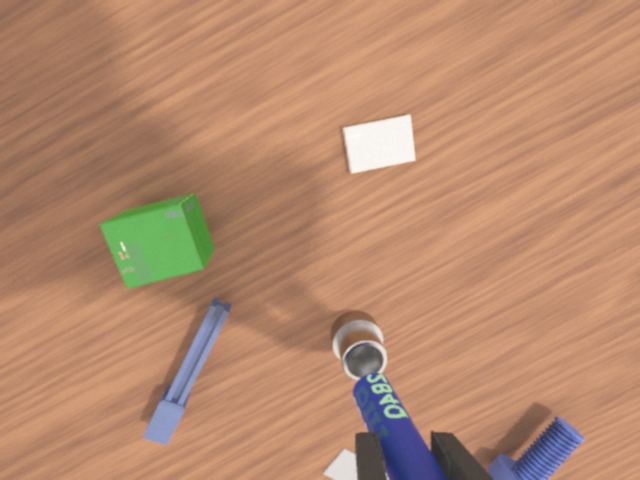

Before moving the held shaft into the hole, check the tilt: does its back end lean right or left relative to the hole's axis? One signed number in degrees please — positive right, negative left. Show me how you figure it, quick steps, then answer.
Leading end at (371, 389)
30 mm back along its center line: (402, 450)
If it were straight, that would be at (392, 449)
The difference has a component of 9.0 px right
At about 2.99 px/mm, that's 9.0 / 2.99 = 3.0 mm
Its back end leans asin(3.0 / 30) = 6° that way, so its leading end points left
Final answer: 6

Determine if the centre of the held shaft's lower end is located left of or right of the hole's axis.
Left

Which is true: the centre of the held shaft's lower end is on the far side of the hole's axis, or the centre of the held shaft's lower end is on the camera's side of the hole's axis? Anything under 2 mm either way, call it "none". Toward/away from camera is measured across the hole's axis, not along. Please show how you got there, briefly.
Leading end at (371, 389), hole at (365, 361)
Gap along the axis ≈ 11.8 mm
Pushed straight in, it lands at (364, 371)
Its miss has a component of 8.8 px away from the camera
Scale that way ≈ 1.92 px/mm
Offset = 8.8 / 1.92 = 4.6 mm
Final answer: Far side

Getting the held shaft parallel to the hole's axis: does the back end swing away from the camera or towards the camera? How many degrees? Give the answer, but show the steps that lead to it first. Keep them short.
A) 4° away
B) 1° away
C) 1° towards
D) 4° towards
If it were straight, the held shaft would be seen about 41° from end-on
It's seen about 45° from end-on
Its back end leans 45 - 41 = 4° away from the camera, so its leading end points towards the camera
Final answer: D
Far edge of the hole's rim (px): (370, 376)
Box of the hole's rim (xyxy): [346, 345, 383, 377]
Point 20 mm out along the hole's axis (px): (376, 392)
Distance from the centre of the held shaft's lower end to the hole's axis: 4.9 mm
